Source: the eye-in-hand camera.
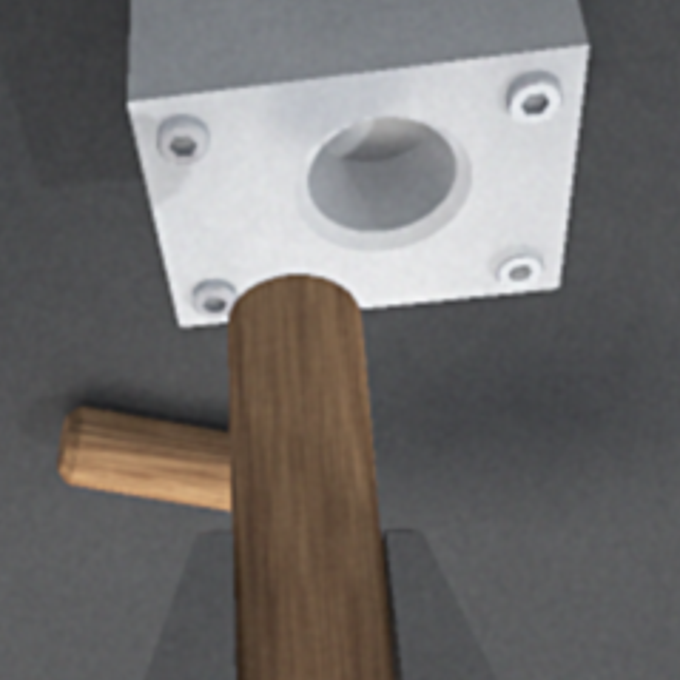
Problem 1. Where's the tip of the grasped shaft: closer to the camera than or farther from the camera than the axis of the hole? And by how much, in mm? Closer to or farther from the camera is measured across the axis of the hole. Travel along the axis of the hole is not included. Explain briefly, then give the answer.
Tip at (293, 307), hole at (382, 187)
Gap along the axis ≈ 23.9 mm
Pushed straight in, it lands at (285, 154)
Its miss has a component of 44.0 px closer to the camera
Scale that way ≈ 6.45 px/mm
Offset = 44.0 / 6.45 = 6.8 mm
So: Closer, 6.8 mm
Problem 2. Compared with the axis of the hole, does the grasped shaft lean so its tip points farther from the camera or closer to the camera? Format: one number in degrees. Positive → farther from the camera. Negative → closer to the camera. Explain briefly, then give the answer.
Tip at (293, 307)
30 mm back along its center line: (306, 538)
If it were straight, that would be at (305, 539)
The difference has a component of 1.0 px closer to the camera
At about 5.55 px/mm, that's 1.0 / 5.55 = 0.2 mm
Its tail end leans asin(0.2 / 30) = 0° that way
So: 0
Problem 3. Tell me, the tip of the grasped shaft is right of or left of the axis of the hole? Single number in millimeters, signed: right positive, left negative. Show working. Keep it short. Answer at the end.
Tip at (293, 307), hole at (382, 187)
Gap along the axis ≈ 23.9 mm
Pushed straight in, it lands at (285, 154)
Its miss has a component of 94.6 px left
Scale that way ≈ 8.42 px/mm
Offset = 94.6 / 8.42 = 11.2 mm
So: -11.2
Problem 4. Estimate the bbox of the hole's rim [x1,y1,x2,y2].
[307, 127, 457, 242]
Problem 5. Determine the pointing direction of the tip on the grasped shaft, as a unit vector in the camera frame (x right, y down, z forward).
[0.00, -0.86, 0.52]
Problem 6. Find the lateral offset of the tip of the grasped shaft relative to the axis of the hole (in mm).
13.1 mm
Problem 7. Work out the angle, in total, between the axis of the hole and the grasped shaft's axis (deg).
0°
